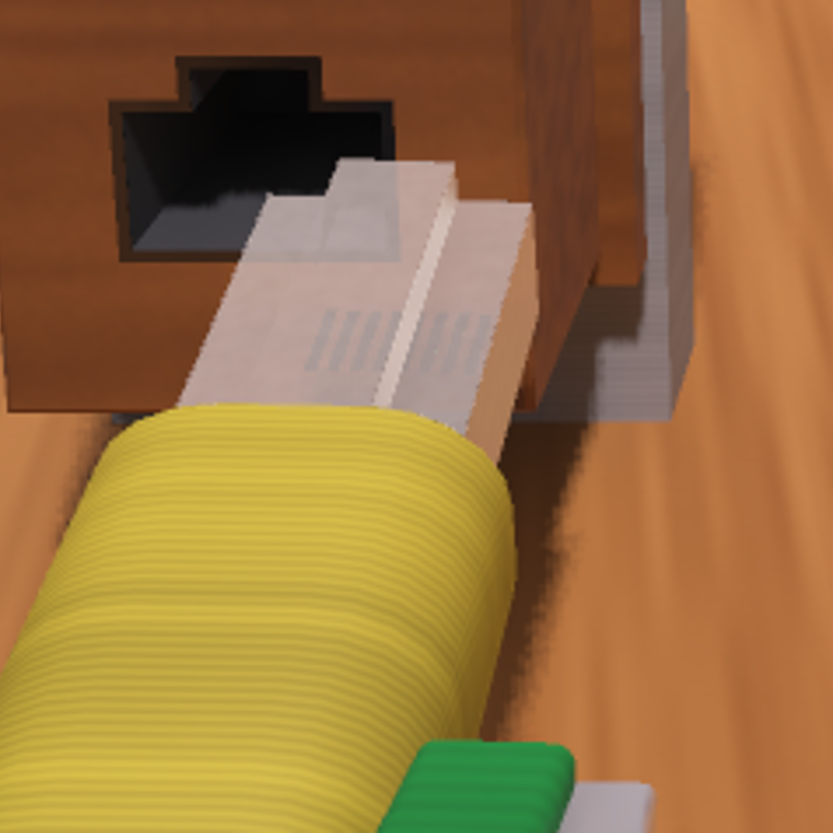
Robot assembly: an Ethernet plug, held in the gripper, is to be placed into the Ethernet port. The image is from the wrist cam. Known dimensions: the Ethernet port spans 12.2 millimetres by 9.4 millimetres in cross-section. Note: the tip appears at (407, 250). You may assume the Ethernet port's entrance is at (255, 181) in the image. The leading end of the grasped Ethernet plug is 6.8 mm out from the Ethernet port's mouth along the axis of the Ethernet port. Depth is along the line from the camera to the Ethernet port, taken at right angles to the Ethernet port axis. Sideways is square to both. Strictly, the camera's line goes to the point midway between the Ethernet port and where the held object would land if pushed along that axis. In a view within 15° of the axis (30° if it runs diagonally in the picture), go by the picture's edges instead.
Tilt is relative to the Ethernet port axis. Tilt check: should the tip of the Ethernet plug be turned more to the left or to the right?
right
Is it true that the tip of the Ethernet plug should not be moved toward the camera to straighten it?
Yes
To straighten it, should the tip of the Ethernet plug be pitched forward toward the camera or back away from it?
The tip should be pitched back away from the camera.
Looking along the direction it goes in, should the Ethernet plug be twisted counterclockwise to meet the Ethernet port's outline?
Yes.
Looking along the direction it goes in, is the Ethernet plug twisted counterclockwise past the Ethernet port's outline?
No.
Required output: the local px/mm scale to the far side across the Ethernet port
19.2
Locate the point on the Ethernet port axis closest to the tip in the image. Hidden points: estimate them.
(204, 252)
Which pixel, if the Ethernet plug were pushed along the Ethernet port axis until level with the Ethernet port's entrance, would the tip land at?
(447, 179)
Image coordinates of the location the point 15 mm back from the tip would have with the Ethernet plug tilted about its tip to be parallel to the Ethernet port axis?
(300, 442)
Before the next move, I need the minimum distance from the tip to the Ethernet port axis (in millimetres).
9 mm
